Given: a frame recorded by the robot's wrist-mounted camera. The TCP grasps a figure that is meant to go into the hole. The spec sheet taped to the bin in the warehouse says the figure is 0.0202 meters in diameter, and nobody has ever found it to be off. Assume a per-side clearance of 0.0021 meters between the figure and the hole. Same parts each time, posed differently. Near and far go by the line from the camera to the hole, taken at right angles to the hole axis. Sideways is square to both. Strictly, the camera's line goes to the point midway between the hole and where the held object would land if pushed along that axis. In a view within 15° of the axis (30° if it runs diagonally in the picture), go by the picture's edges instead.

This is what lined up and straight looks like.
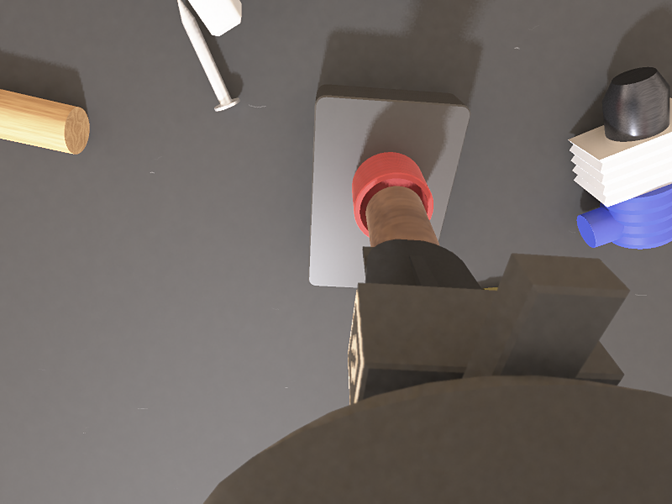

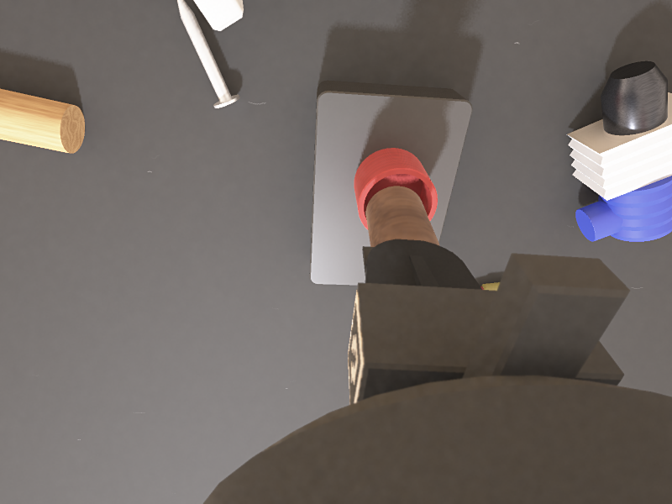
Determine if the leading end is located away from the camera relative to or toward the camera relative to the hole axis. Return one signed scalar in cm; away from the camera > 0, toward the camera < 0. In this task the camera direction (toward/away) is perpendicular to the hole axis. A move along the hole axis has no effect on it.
0.1
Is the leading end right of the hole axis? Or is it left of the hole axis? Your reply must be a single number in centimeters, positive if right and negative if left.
-0.2
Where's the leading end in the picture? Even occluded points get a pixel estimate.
[394, 211]

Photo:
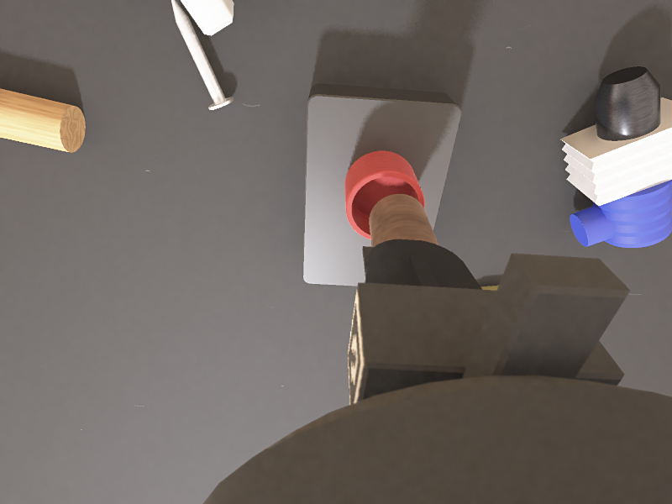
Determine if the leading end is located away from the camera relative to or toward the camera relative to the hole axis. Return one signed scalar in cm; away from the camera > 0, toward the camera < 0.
0.4
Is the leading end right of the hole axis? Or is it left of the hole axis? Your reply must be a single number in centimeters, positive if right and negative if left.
0.3
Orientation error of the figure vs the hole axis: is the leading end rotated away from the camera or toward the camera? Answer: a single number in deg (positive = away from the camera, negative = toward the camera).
4
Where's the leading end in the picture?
[397, 219]

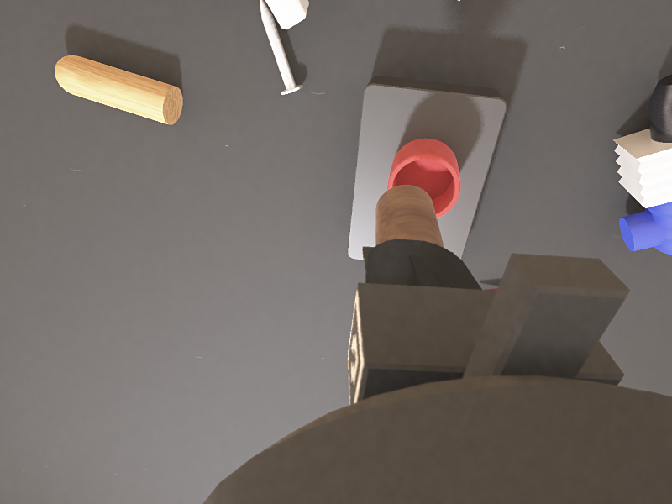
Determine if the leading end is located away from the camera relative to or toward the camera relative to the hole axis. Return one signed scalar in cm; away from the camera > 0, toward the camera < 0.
-0.1
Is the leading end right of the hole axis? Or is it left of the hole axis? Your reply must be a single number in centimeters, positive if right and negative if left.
-0.6
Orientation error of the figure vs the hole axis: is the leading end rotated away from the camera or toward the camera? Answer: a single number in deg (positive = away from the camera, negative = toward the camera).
-2
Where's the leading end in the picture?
[404, 210]

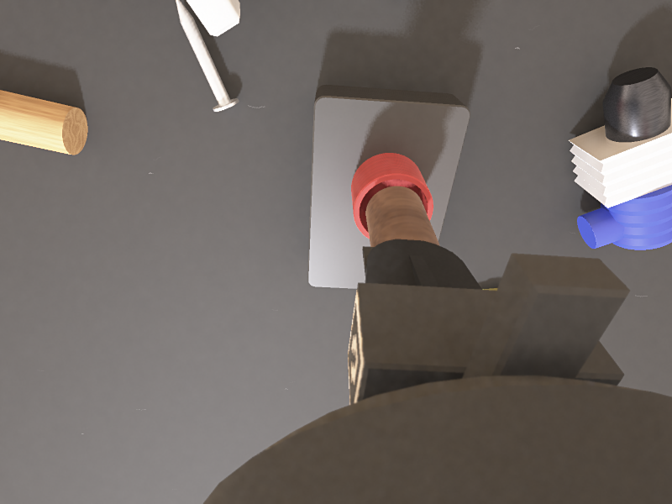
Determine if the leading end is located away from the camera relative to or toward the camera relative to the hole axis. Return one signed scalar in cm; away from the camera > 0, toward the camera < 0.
0.0
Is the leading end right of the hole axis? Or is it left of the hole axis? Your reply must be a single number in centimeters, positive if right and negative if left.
0.0
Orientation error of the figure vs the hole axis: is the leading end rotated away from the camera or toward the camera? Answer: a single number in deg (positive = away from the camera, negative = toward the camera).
0
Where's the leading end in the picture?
[394, 211]

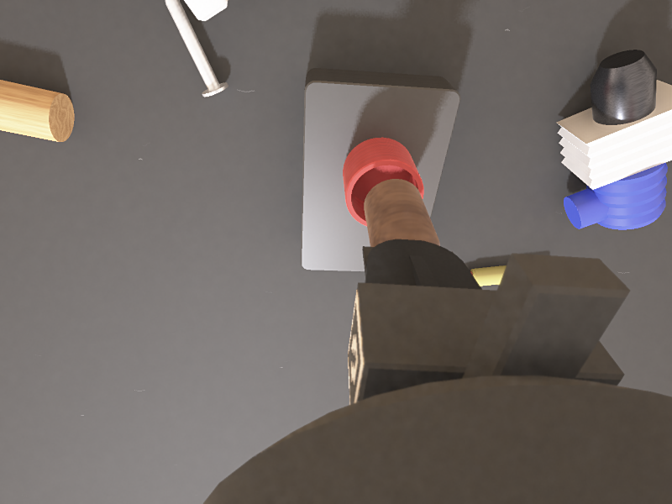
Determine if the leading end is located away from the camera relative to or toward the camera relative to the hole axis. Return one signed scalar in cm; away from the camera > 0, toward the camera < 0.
0.1
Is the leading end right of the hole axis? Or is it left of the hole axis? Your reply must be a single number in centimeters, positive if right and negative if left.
0.2
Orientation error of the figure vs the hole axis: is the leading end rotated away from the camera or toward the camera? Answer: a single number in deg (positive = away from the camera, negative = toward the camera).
0
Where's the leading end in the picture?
[392, 204]

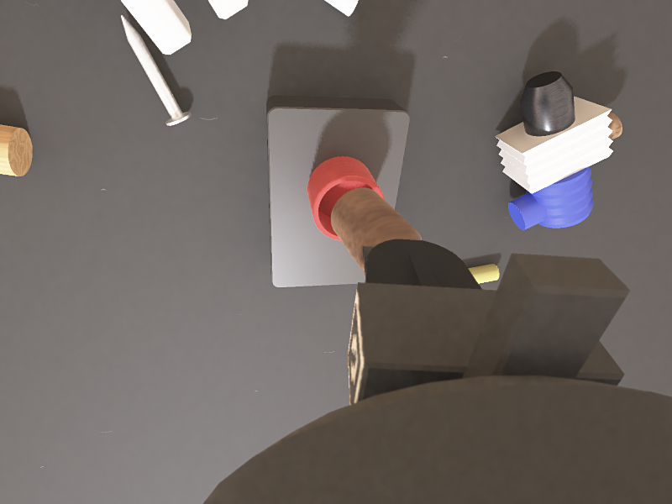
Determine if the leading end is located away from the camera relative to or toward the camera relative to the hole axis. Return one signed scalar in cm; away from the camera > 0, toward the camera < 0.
-0.5
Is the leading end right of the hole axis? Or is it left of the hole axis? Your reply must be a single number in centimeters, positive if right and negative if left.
0.2
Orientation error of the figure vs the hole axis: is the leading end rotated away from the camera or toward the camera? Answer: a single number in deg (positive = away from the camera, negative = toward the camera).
-4
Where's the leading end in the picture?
[357, 213]
